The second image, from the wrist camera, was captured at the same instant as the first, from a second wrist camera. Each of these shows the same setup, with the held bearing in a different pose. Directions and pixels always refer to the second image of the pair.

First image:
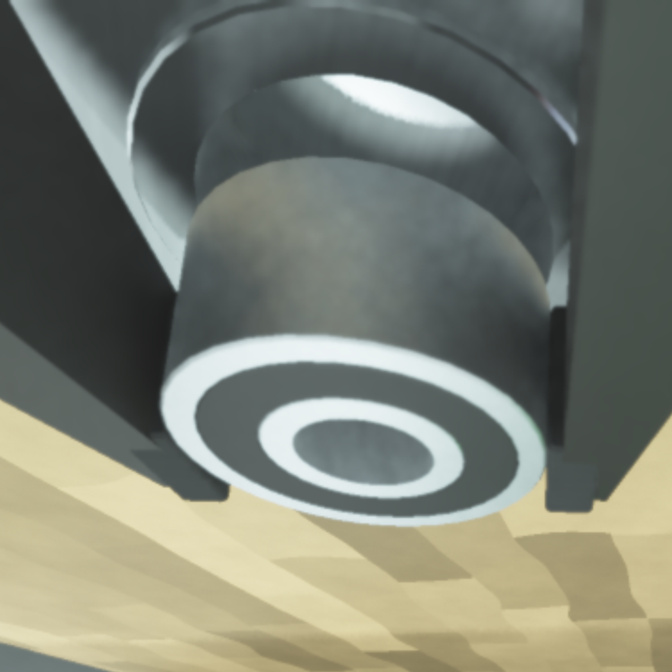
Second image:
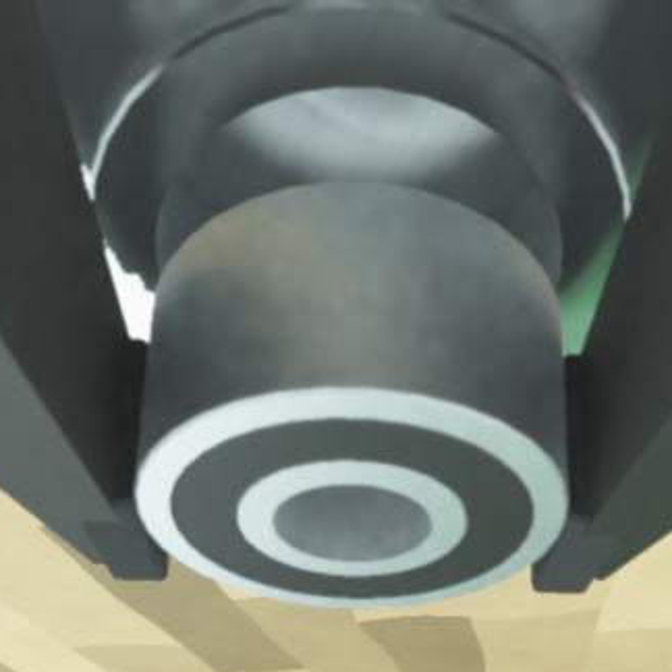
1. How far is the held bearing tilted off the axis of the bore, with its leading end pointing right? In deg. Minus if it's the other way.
0.0
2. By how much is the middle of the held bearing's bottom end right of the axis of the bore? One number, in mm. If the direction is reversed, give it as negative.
0.0
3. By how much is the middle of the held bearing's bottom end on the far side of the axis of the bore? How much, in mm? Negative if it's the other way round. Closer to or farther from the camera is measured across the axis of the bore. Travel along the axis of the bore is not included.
0.0
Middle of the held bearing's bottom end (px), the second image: (356, 357)
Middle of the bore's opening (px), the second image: (359, 282)
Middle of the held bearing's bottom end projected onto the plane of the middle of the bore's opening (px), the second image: (358, 283)

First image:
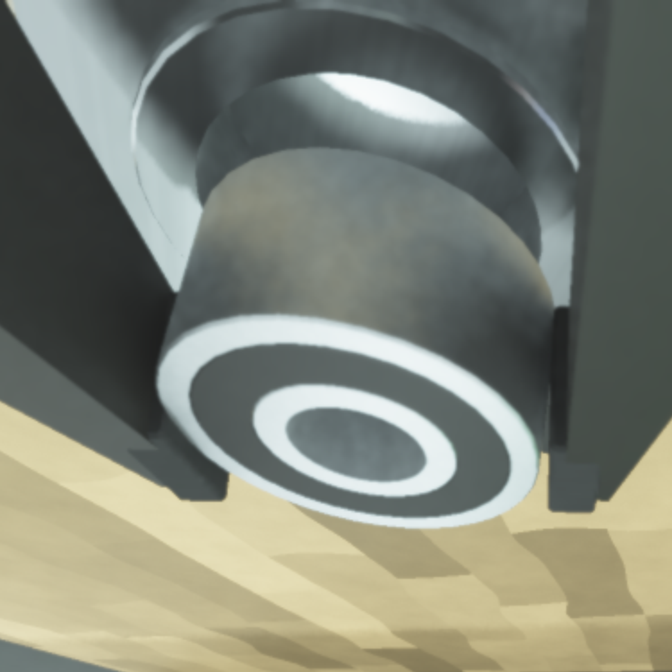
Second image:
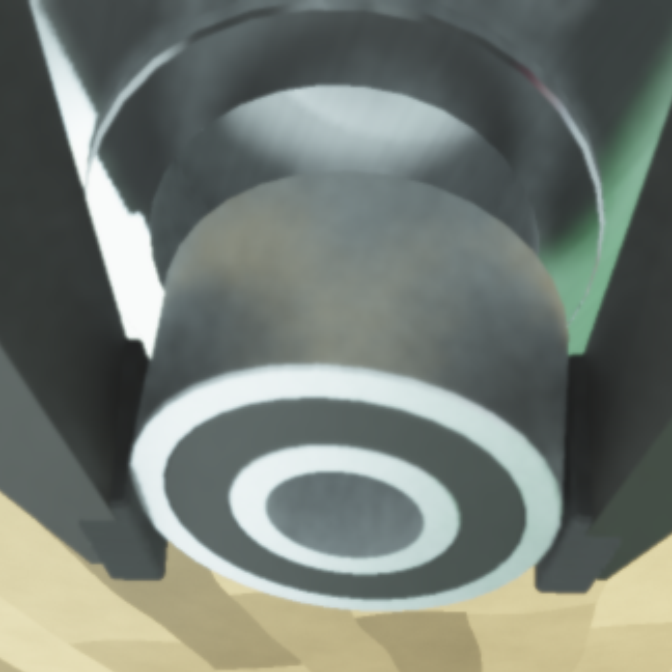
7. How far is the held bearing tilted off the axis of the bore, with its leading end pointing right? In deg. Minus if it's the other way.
4.7
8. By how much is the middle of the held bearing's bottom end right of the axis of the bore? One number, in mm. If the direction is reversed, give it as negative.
2.3
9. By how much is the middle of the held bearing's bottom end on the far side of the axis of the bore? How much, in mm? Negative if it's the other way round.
-2.4
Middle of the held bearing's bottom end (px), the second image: (364, 356)
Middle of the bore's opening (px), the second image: (344, 274)
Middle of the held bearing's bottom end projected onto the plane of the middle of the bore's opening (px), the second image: (366, 258)

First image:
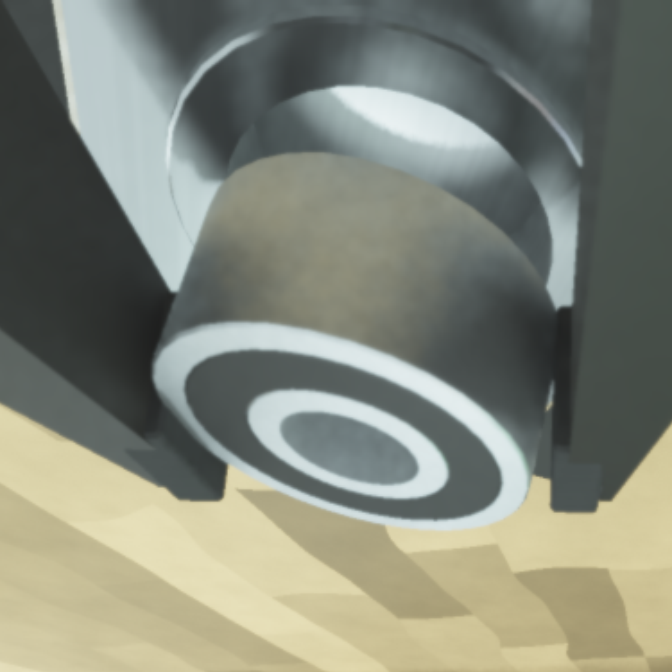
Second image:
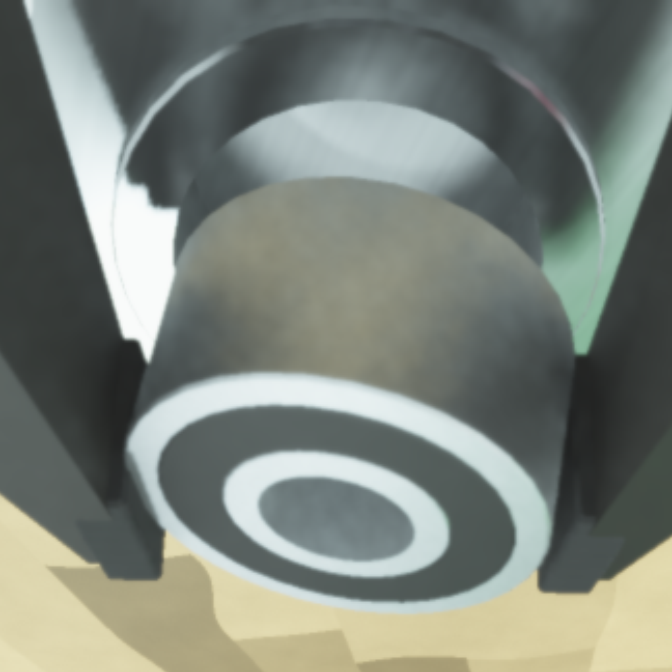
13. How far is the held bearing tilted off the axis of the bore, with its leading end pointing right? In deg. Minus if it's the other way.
9.2
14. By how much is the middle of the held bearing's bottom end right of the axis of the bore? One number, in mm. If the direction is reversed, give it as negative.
1.6
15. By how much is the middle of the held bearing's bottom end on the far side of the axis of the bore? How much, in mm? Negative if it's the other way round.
-5.7
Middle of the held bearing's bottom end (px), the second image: (370, 358)
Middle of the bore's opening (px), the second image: (357, 286)
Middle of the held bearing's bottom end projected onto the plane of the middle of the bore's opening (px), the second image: (373, 244)

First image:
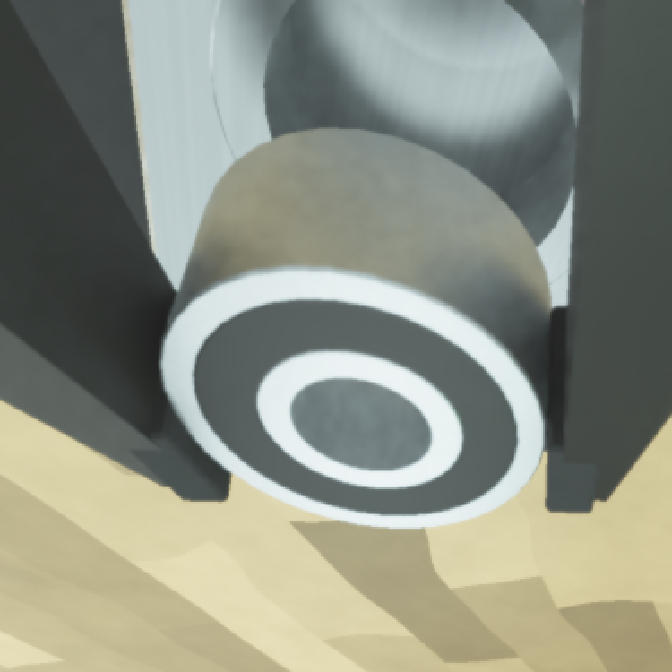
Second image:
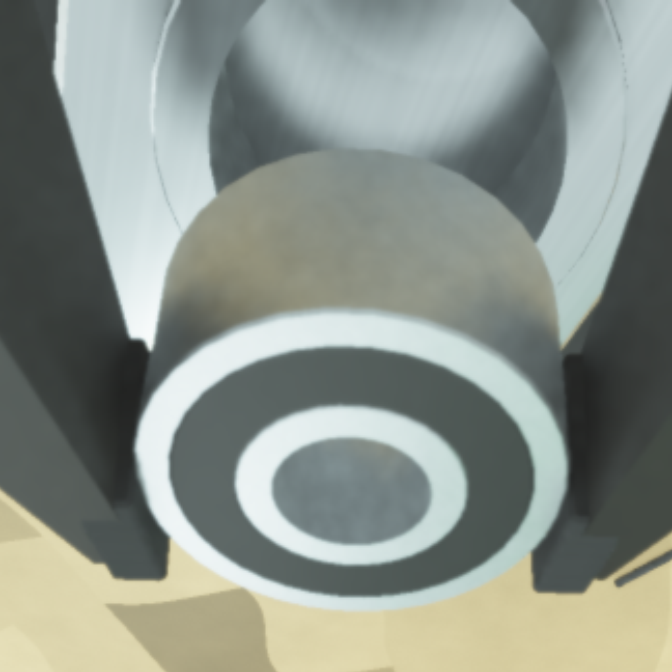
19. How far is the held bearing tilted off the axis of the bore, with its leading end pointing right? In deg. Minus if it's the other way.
0.0
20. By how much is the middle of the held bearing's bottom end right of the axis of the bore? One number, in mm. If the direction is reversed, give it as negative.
-2.2
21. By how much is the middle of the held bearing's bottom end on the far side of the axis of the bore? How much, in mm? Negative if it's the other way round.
0.7
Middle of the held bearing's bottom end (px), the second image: (358, 352)
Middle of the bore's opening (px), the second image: (386, 173)
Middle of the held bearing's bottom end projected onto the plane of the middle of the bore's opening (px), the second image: (367, 178)

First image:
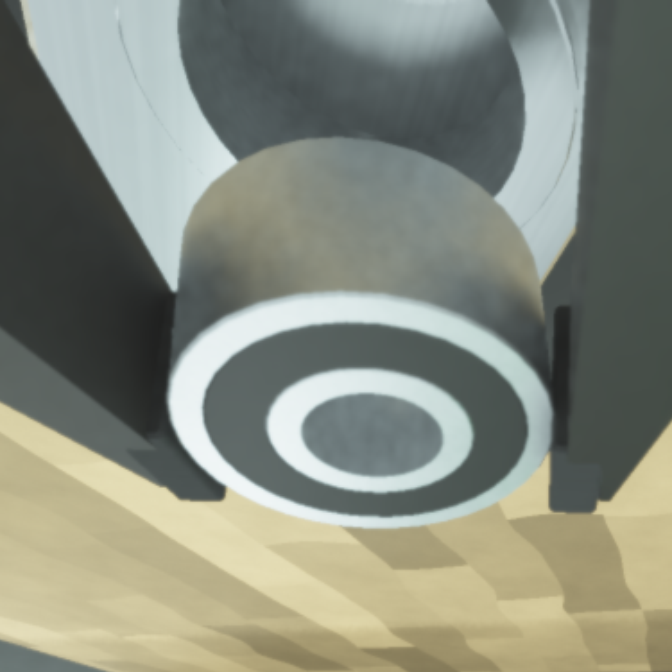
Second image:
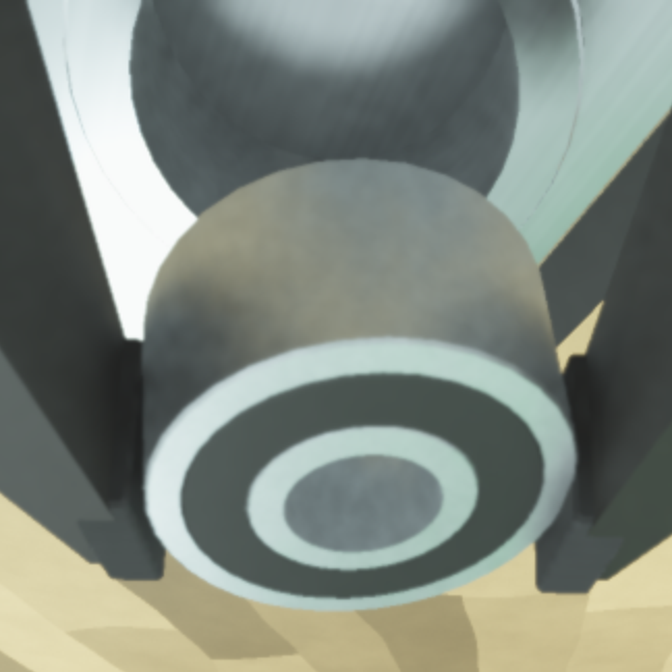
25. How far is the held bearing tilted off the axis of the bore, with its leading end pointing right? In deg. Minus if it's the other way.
-6.5
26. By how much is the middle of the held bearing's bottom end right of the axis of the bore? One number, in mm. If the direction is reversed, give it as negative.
3.0
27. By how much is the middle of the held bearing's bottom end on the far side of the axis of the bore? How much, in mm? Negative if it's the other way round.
2.8
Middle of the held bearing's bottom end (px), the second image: (345, 353)
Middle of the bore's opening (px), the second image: (325, 121)
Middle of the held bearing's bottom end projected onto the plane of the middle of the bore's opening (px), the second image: (352, 147)

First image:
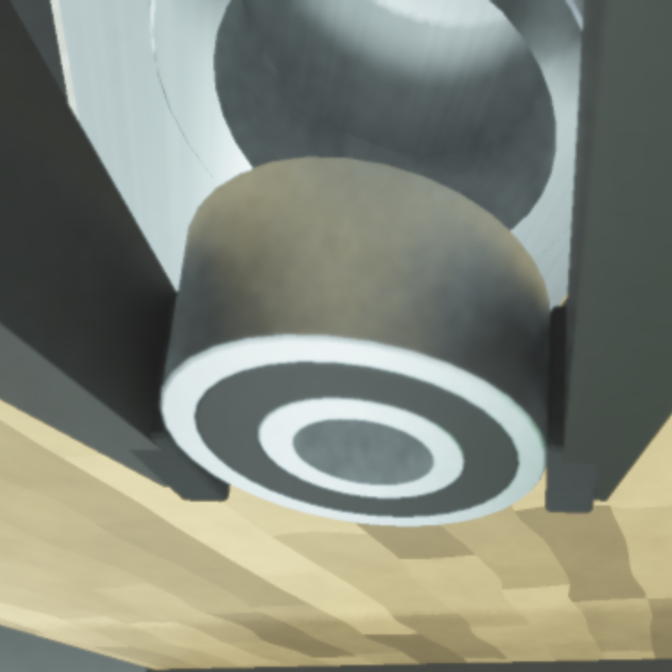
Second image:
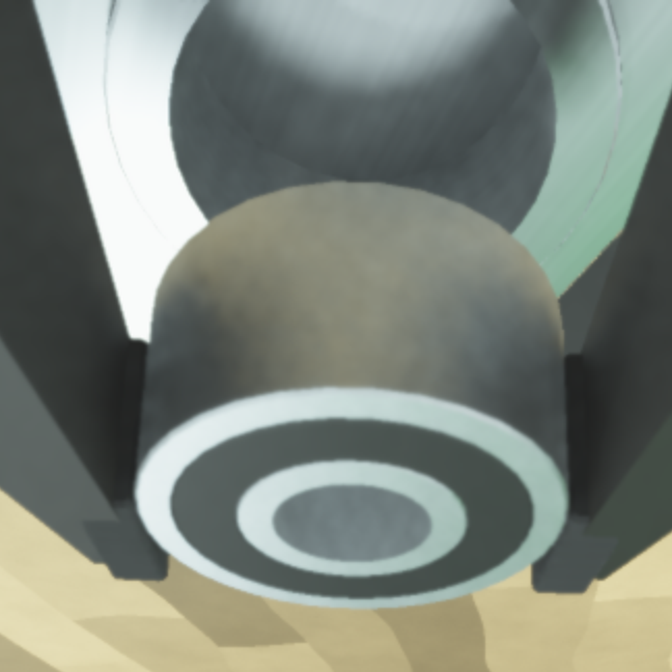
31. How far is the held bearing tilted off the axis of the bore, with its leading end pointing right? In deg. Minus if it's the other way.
0.0
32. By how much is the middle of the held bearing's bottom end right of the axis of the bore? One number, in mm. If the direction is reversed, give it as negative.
0.0
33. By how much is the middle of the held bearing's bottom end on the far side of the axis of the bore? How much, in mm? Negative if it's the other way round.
0.0
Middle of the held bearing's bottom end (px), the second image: (356, 357)
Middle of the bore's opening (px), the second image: (362, 154)
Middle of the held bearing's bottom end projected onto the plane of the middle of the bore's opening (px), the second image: (362, 154)
